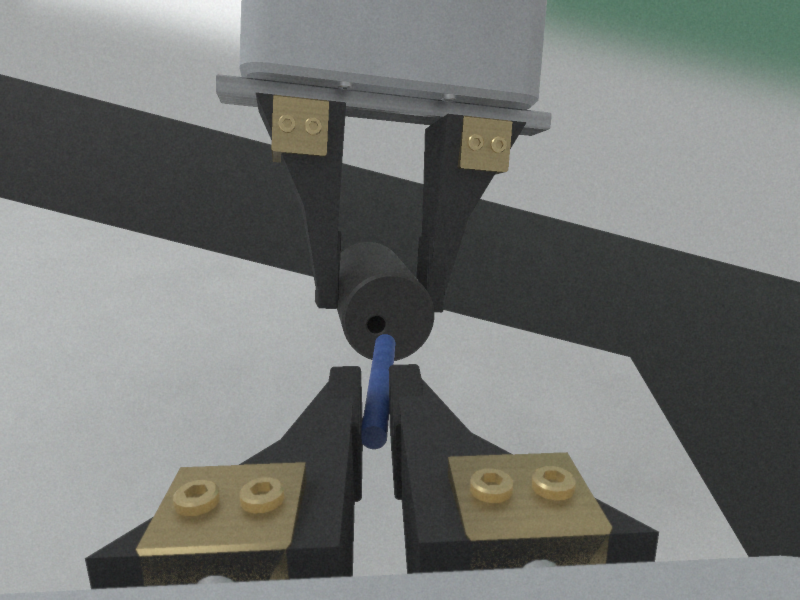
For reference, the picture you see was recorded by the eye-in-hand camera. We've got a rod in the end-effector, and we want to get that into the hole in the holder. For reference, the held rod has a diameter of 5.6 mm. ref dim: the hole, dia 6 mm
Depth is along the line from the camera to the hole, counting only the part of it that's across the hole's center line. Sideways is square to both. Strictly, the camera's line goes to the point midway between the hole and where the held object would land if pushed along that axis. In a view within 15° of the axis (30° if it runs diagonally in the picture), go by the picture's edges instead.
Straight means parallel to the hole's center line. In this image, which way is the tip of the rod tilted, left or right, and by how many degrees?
Right, 13 degrees
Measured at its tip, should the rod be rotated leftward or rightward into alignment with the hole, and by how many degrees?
Leftward, 13°
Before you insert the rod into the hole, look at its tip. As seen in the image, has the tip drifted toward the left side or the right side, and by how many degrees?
The right side, 13 degrees
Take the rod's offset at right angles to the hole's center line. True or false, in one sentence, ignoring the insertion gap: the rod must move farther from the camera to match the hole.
True, it must move farther from the camera.
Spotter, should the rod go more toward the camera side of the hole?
No
